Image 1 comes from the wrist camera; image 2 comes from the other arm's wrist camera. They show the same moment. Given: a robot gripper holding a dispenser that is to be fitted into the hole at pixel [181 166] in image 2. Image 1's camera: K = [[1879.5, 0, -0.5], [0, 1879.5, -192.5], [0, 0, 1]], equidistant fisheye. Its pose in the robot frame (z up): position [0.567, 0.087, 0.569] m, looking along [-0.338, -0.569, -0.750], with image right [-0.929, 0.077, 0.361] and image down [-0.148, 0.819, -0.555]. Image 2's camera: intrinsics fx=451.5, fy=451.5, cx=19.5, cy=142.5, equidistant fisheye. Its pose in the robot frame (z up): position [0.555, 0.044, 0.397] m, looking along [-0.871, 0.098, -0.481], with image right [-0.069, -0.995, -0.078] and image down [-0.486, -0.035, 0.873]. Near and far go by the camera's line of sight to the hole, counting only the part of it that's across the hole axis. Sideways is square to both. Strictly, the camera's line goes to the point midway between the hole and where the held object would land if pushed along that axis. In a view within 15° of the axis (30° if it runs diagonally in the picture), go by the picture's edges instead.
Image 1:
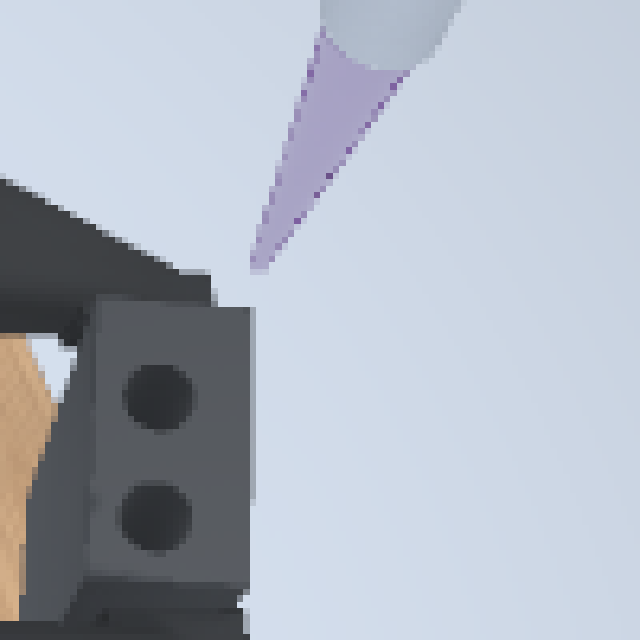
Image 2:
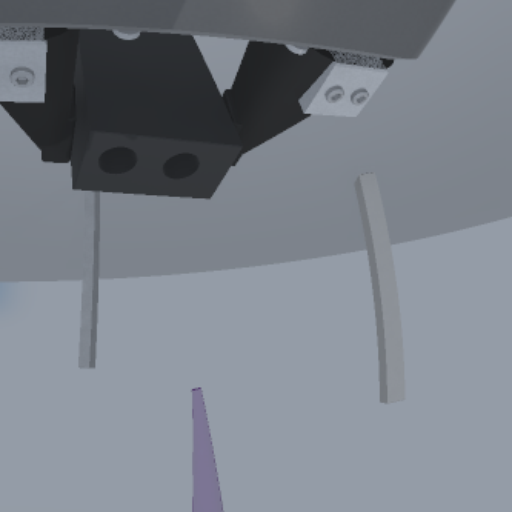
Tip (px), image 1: [257, 265]
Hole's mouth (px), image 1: [159, 396]
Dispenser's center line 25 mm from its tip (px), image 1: [310, 160]
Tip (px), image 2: [196, 389]
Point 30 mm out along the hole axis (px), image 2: [206, 265]
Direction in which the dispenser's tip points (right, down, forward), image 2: [0.03, -0.71, 0.70]
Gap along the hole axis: 58 mm
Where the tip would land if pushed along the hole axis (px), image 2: [156, 167]
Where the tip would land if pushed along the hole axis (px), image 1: [167, 442]
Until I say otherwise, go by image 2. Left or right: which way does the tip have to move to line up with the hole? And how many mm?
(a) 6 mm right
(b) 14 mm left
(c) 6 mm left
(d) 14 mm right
a
